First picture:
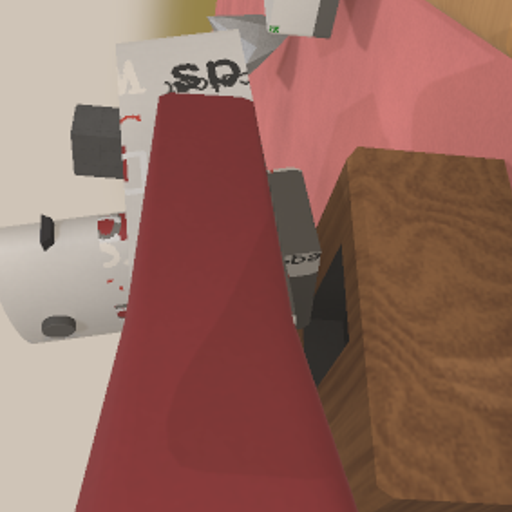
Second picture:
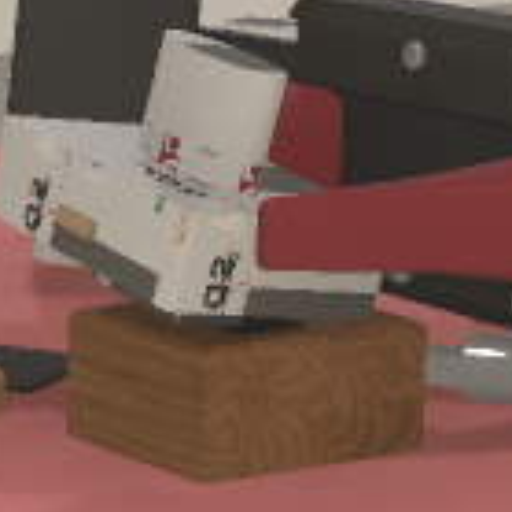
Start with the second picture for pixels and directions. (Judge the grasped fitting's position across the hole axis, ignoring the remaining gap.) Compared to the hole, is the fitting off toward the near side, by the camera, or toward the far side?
Toward the near side, 2.9 mm.

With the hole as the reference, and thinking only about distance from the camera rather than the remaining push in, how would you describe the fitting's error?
Closer to the camera than the target

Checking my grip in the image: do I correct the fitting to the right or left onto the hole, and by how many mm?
Right, 11.2 mm

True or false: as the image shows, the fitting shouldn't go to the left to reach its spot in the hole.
True

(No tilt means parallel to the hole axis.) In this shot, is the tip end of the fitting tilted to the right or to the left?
It's tilted to the left.

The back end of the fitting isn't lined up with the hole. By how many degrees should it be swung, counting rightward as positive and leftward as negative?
-12.2°

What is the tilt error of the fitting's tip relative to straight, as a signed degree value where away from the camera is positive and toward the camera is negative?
+1.8°

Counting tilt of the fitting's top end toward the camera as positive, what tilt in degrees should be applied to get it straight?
-1.8°

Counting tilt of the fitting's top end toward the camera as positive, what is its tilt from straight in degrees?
1.8°
